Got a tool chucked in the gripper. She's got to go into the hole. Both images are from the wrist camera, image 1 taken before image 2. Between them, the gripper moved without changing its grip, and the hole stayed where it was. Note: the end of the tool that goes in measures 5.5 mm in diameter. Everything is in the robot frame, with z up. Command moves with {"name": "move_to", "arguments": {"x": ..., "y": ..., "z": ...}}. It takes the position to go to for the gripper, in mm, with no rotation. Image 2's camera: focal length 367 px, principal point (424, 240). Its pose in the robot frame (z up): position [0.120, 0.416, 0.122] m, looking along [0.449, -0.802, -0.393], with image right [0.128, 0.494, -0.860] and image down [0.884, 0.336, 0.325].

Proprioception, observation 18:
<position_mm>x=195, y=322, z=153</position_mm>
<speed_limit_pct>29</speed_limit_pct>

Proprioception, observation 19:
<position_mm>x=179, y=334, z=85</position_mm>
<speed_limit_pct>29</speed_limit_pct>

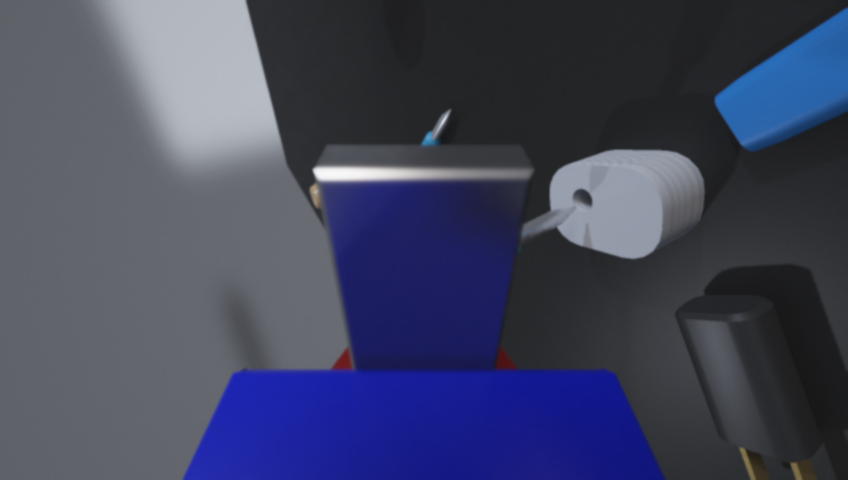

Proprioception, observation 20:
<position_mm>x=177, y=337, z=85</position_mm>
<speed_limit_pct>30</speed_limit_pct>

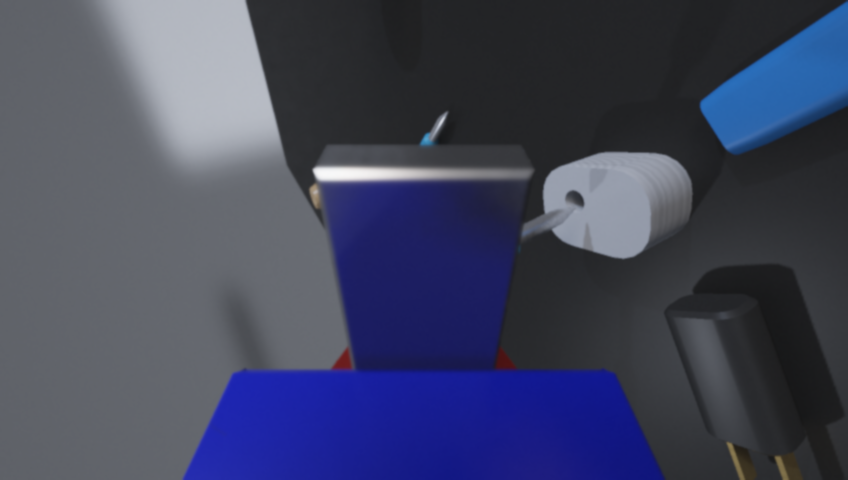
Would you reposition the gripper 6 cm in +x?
{"name": "move_to", "arguments": {"x": 237, "y": 337, "z": 85}}

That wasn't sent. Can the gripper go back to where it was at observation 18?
{"name": "move_to", "arguments": {"x": 195, "y": 322, "z": 153}}
